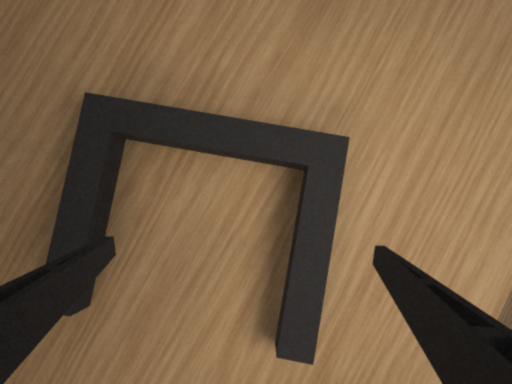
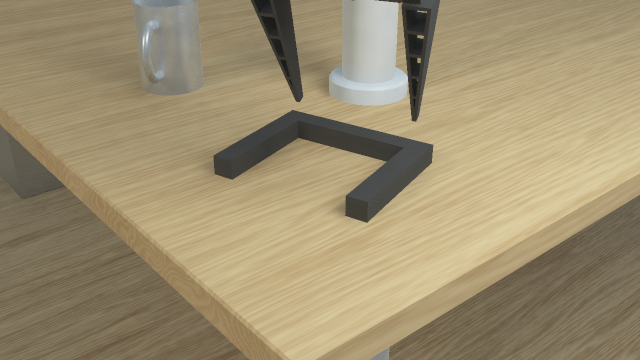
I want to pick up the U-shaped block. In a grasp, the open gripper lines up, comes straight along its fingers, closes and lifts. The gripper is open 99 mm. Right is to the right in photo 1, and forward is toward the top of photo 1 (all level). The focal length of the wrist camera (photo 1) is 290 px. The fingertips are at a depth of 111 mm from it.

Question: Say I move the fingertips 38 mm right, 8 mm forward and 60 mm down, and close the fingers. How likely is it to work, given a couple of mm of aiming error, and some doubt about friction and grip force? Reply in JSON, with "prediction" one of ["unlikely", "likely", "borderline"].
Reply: {"prediction": "likely"}

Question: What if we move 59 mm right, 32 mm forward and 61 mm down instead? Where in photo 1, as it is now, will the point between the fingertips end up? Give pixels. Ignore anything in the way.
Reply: (349, 184)

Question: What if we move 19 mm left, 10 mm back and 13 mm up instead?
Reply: (185, 285)

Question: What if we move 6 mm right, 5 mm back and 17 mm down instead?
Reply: (258, 257)

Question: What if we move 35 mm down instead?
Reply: (247, 241)

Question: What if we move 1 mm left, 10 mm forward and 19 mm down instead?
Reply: (243, 222)

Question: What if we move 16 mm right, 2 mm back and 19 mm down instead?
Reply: (280, 248)

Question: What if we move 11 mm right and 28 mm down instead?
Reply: (270, 243)
